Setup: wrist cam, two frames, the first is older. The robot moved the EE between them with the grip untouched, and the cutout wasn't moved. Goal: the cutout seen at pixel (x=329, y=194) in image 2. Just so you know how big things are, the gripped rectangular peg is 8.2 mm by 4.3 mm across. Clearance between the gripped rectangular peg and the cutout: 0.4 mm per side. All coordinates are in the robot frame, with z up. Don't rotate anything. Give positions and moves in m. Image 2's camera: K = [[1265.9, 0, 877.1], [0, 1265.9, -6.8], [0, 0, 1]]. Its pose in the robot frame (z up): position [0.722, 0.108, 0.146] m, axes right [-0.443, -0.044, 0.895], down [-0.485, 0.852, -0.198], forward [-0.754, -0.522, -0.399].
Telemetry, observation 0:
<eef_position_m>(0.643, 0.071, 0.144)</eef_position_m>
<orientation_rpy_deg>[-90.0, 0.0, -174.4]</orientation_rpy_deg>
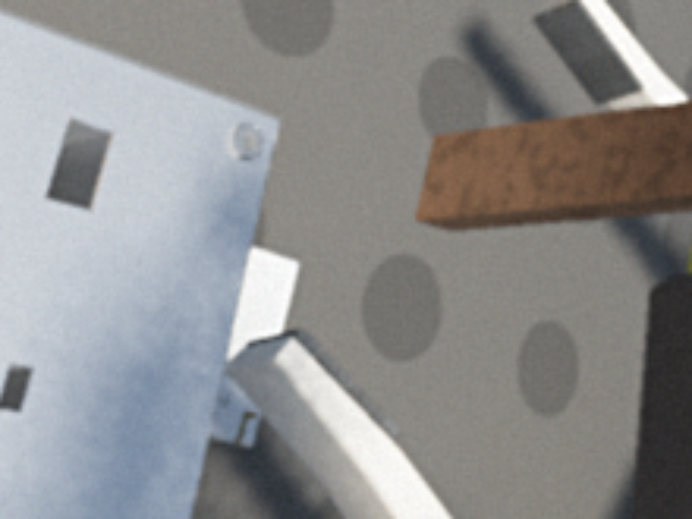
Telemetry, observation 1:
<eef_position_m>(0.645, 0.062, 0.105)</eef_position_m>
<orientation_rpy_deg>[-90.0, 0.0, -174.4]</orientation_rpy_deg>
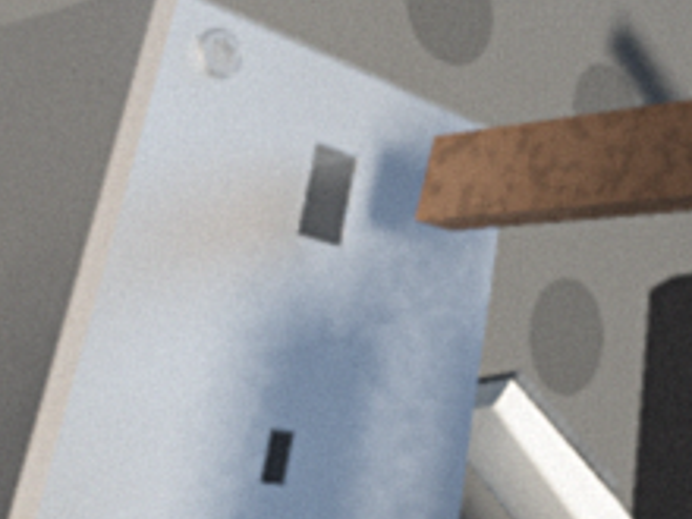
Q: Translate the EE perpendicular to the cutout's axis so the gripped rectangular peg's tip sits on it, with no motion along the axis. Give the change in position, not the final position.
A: (0.004, 0.001, 0.000)
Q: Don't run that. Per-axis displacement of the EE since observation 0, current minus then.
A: (0.002, -0.009, -0.039)
